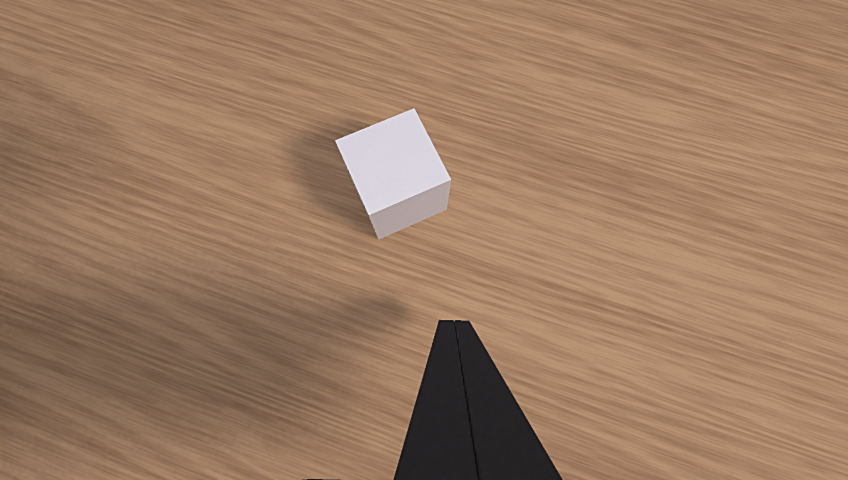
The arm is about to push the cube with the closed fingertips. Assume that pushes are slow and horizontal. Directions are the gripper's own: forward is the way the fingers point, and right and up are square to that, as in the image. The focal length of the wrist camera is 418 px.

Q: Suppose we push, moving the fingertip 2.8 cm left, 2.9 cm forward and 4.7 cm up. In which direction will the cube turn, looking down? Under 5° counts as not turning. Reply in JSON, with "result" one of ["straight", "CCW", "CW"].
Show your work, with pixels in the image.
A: The push goes from [453, 329] to [384, 186].
In the image, it goes mostly up.
The center of mass is at [395, 177]. Projected to the push's height, it's at [394, 170].
The push's line passes left of the center of mass.
Pushing up, left of the center of mass, turns it clockwise.
Answer: {"result": "CW"}

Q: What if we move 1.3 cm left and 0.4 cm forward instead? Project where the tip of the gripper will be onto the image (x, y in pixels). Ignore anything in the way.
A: [416, 324]

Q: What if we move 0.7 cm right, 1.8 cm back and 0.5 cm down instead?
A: [479, 371]
